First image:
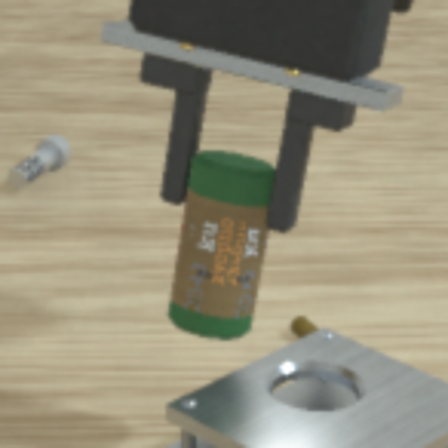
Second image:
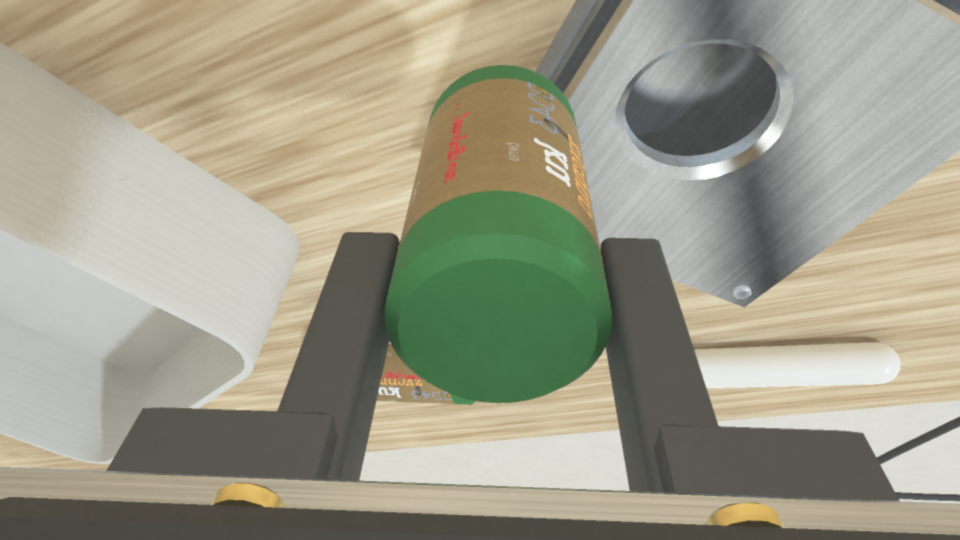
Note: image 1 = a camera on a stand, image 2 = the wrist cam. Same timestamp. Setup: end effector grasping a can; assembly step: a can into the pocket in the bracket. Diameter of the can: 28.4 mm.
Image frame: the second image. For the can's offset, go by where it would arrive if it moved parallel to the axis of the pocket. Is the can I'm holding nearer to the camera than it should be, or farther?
It's nearer than it should be.
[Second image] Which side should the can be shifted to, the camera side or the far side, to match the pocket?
The far side, 8.2 mm.
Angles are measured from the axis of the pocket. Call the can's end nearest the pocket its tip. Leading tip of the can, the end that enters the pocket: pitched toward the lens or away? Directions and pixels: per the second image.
Away
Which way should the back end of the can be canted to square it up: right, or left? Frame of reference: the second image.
It should be canted left.
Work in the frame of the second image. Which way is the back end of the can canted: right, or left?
It's canted right.
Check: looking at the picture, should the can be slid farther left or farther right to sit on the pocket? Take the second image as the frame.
Farther right
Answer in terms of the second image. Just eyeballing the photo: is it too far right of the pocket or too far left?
It's too far left.
